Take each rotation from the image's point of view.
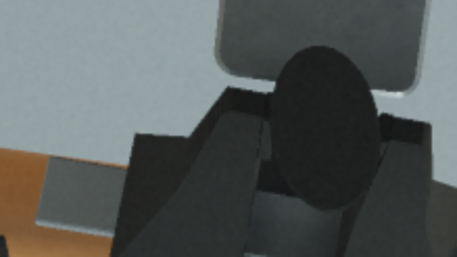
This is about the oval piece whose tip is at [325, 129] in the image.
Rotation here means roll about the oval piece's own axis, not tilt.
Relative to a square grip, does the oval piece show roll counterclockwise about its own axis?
Yes
